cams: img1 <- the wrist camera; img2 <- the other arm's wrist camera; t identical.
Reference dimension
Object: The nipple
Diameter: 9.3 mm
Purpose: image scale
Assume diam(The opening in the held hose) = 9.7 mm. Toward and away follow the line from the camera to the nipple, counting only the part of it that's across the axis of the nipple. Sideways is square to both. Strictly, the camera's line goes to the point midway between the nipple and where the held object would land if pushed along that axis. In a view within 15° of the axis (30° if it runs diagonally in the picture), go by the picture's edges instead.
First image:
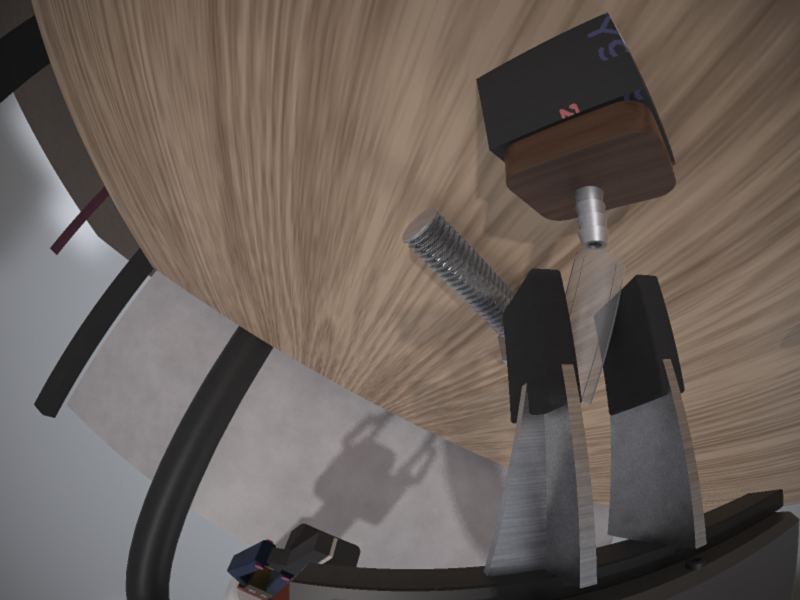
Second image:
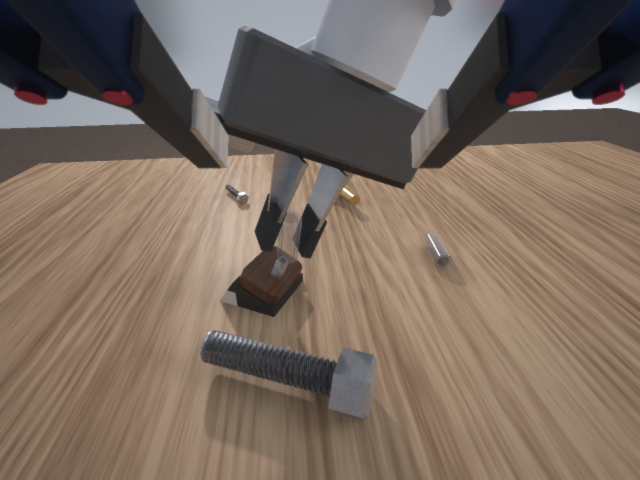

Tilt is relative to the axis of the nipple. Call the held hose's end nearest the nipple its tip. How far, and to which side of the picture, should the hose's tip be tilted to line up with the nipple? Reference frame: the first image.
15.2° to the left

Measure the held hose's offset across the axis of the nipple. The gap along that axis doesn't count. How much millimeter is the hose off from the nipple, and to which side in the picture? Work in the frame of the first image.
1.1 mm to the right
